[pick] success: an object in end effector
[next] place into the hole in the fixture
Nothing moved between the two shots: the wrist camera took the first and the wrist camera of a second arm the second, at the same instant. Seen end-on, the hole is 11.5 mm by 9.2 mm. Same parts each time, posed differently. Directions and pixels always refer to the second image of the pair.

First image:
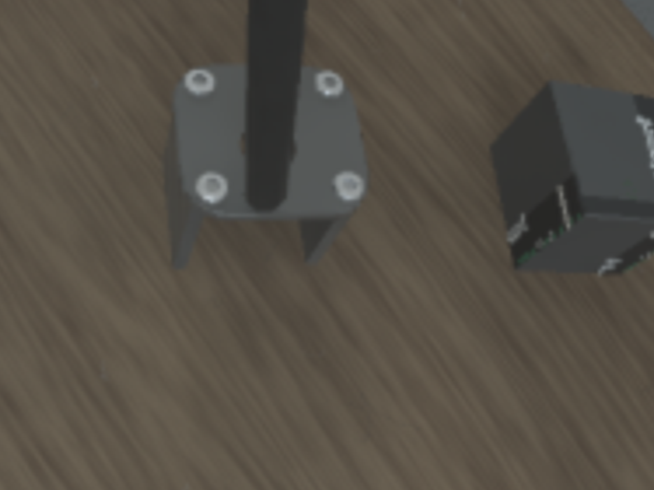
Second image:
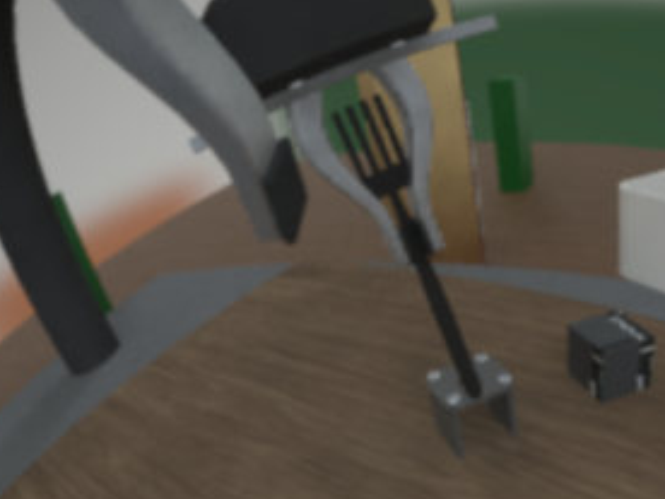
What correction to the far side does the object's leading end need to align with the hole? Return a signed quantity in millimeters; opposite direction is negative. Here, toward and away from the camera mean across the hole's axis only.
13.0
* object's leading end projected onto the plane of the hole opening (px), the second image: x=476, y=397
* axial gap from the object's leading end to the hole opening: 0.6 mm

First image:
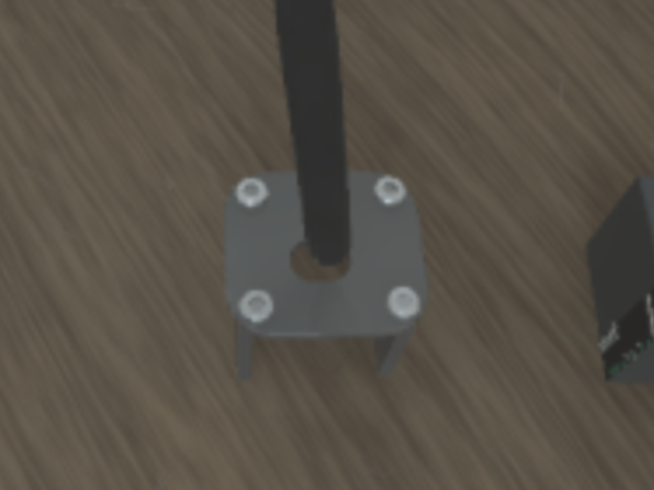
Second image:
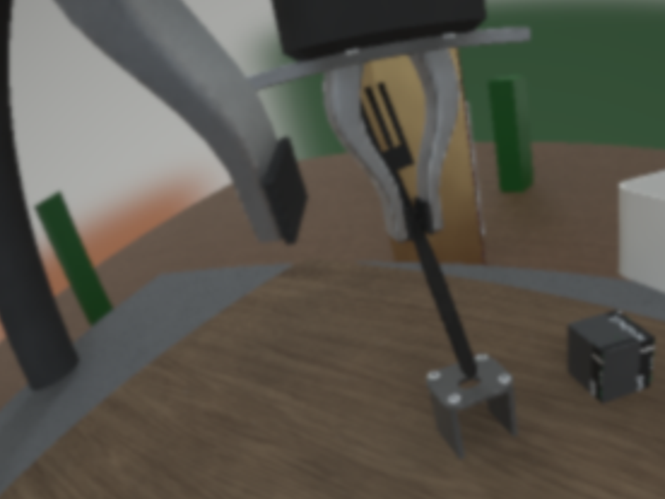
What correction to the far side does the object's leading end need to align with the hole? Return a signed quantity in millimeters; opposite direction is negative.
1.1
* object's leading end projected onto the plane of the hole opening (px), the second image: x=473, y=383
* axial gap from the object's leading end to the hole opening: 4.3 mm

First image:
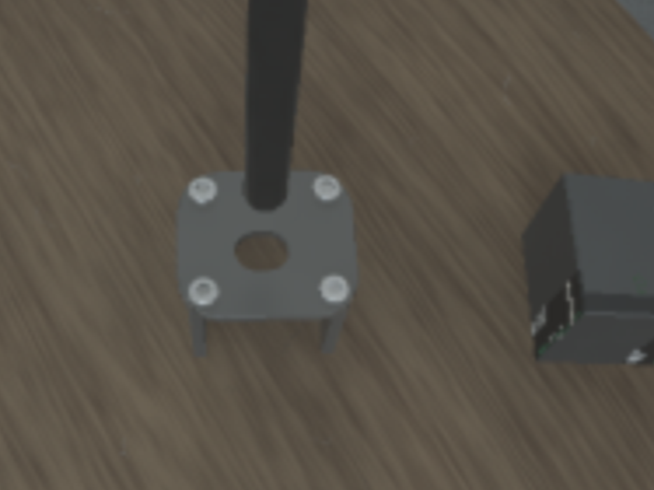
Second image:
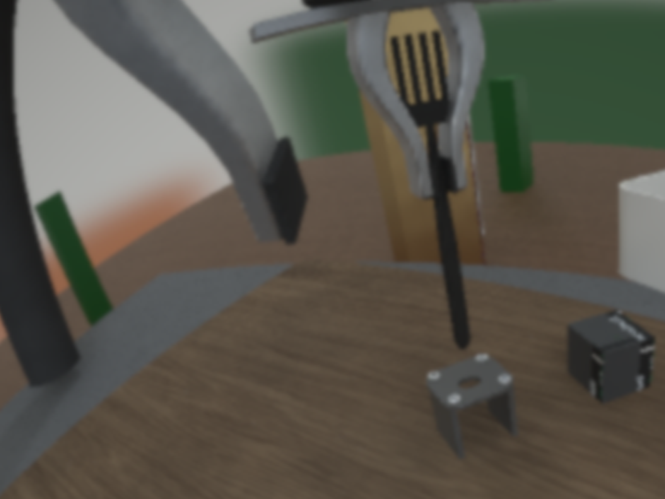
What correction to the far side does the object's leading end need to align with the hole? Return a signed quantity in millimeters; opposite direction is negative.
0.0
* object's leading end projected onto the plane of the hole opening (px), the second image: x=469, y=382
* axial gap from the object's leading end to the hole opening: 20.5 mm

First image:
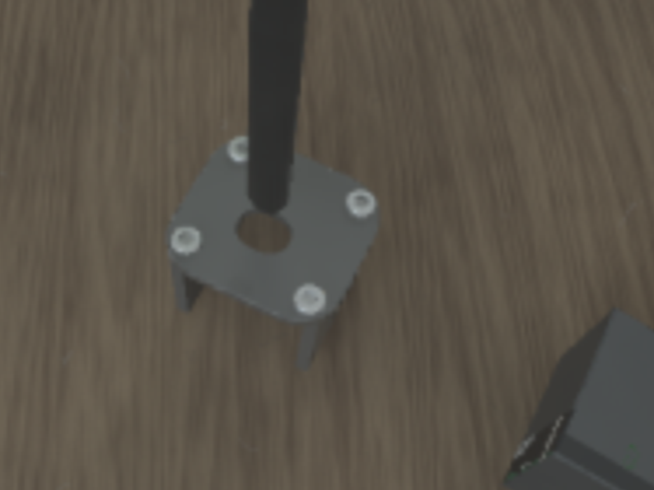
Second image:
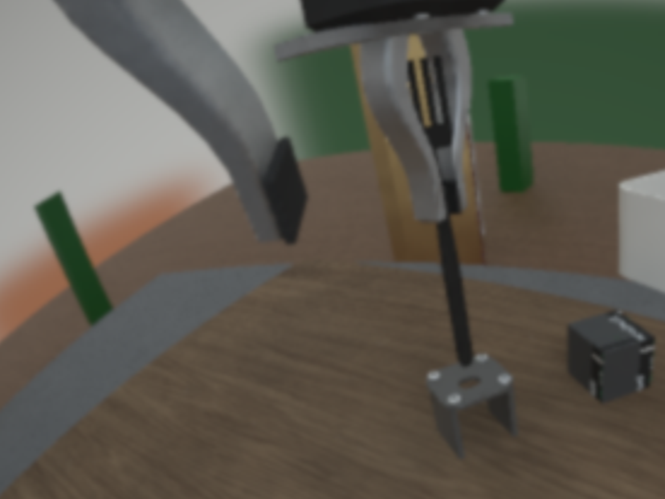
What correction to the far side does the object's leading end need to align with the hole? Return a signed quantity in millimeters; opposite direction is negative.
-0.4
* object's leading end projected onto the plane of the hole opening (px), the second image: x=469, y=381
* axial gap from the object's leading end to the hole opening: 10.3 mm
